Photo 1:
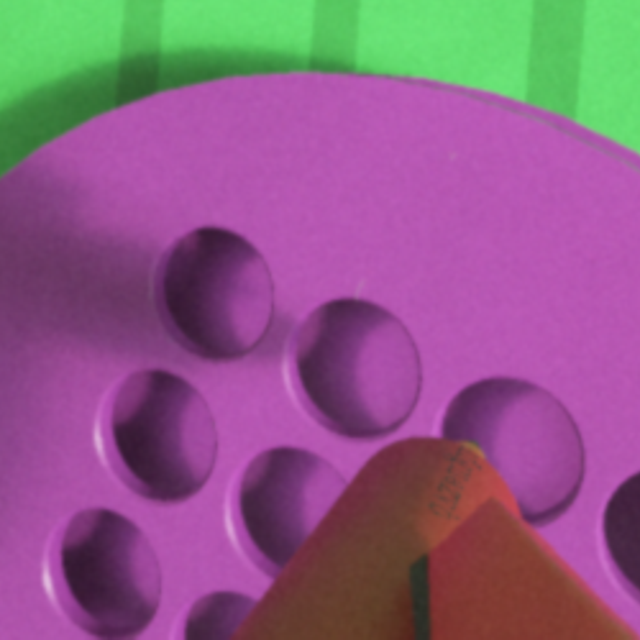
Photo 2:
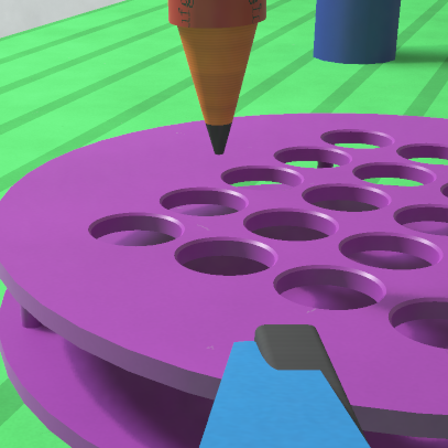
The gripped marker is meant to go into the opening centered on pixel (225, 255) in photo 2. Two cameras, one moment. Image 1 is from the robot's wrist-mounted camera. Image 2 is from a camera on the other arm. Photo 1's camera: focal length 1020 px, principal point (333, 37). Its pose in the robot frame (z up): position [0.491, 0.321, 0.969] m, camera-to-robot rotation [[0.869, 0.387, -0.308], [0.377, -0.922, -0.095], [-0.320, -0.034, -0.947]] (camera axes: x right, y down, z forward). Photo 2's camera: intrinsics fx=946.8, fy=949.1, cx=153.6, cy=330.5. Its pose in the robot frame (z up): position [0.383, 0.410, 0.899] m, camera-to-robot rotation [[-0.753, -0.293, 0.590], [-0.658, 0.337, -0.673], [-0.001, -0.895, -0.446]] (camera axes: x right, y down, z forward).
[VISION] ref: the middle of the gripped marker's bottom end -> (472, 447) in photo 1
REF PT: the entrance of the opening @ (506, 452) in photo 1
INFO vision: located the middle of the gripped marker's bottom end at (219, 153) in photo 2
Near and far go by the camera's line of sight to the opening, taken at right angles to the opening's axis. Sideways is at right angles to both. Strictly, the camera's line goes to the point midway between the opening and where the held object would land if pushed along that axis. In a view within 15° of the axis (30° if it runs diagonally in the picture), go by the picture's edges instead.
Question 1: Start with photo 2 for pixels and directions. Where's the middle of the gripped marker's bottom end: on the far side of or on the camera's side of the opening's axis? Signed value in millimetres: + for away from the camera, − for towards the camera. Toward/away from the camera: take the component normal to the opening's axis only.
-9

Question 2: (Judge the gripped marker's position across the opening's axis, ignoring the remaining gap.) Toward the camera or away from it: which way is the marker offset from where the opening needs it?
Toward

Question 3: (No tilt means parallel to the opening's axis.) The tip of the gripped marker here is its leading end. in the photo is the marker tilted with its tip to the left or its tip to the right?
right

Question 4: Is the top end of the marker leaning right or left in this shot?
Left.

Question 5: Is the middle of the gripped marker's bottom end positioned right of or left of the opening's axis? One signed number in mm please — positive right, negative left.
-2

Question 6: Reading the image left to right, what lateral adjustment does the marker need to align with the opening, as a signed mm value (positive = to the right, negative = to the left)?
+2 mm

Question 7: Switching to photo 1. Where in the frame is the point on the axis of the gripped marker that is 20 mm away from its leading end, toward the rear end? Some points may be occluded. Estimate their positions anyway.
(440, 513)

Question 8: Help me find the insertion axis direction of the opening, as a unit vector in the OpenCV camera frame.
[0.32, 0.03, 0.95]

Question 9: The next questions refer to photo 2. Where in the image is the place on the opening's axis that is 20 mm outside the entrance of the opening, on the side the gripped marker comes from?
(229, 159)

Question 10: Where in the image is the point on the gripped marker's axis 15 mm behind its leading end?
(218, 71)

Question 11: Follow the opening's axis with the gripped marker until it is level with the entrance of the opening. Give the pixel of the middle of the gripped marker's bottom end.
(215, 271)

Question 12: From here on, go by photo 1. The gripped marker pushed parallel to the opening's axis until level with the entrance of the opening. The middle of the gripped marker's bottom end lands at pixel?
(505, 387)
